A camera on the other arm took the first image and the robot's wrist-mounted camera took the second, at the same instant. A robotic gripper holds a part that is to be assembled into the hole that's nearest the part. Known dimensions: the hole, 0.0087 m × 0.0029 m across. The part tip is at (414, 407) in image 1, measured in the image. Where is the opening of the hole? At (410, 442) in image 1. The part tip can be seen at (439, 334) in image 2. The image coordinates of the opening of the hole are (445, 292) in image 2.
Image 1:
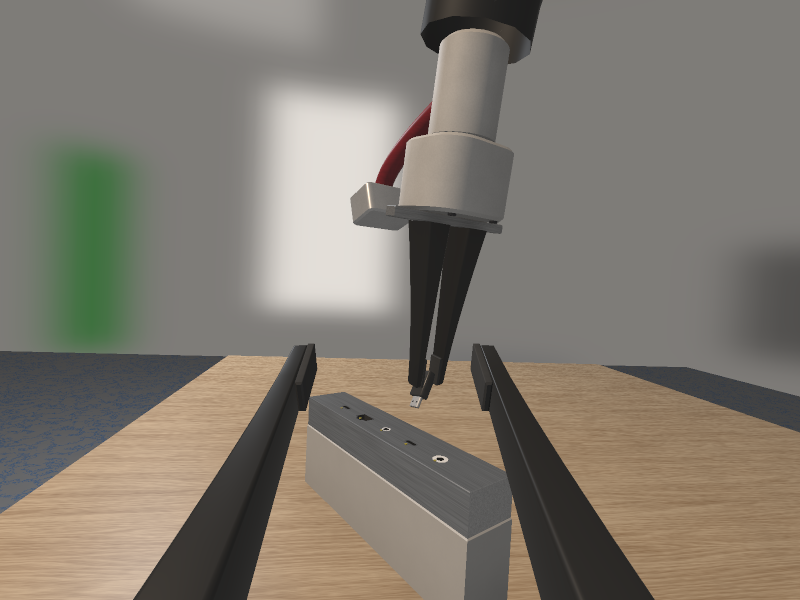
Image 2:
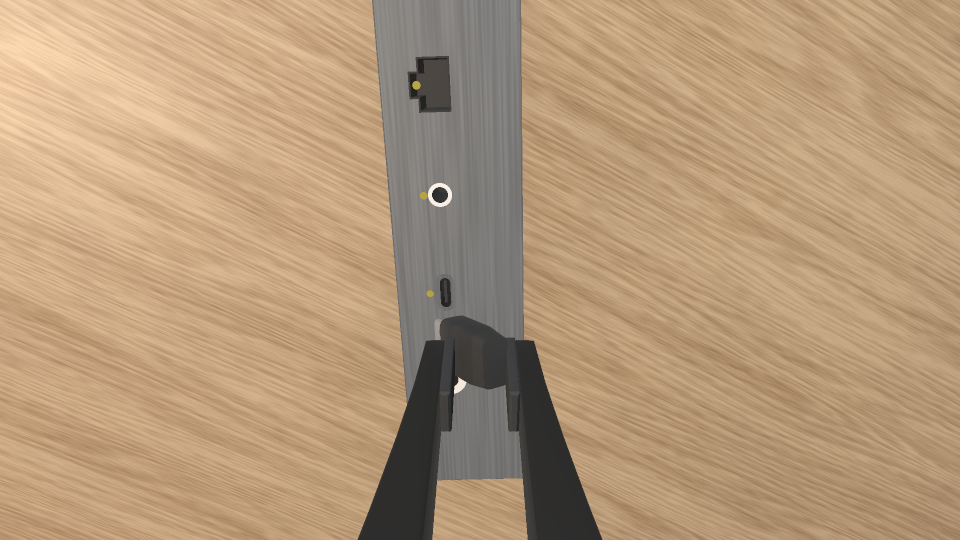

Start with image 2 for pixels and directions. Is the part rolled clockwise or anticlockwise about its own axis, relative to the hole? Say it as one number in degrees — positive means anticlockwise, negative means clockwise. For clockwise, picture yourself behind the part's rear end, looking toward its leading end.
-2
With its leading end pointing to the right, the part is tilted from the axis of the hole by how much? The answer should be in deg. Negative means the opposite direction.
-30
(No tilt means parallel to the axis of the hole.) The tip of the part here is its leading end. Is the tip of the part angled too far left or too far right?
Too far left
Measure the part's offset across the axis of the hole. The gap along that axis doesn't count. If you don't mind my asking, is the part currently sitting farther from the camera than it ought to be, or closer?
farther
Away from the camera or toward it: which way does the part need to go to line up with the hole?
toward
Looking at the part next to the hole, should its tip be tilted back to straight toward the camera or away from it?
Its tip should be tilted back toward the camera.
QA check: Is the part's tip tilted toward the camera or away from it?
The tip is tilted 16° away from the camera.
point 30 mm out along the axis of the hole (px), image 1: (413, 397)
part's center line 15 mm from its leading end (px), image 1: (422, 385)
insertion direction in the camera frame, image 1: [-0.05, 1.00, 0.04]
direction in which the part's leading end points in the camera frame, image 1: [-0.39, 0.83, -0.39]
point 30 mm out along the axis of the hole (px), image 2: (437, 340)
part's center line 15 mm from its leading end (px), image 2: (471, 350)
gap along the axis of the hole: 24.0 mm
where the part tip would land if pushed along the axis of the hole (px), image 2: (445, 297)
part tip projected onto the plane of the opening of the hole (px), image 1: (412, 443)
